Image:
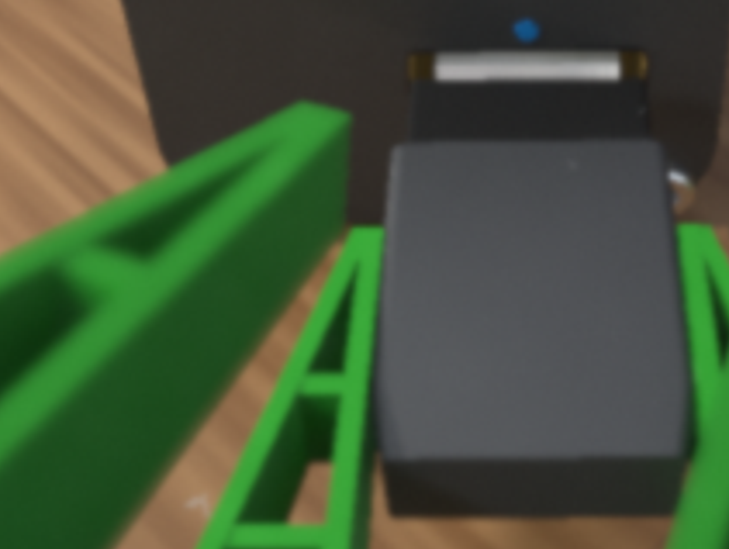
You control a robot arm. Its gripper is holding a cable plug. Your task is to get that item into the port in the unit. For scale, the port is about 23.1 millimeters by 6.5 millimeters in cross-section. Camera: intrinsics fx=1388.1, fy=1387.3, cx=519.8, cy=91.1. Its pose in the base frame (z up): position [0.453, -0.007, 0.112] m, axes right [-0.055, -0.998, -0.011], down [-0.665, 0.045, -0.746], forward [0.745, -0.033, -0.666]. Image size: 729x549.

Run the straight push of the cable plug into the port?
Yes. It's lined up and straight, so guide it straight in.
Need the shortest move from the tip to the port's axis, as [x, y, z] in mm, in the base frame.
[0.0, 0.1, -0.1]
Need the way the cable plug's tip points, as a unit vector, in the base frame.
[1.00, -0.05, -0.01]
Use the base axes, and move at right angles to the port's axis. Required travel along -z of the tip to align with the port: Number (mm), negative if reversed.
0.1
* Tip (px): (528,99)
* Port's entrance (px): (527,77)
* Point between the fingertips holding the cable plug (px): (531,255)
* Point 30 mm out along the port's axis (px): (529,317)
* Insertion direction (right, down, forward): [0.00, -0.67, 0.75]
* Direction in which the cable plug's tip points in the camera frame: [0.00, -0.66, 0.75]
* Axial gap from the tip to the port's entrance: 3.4 mm
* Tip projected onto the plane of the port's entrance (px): (528,76)
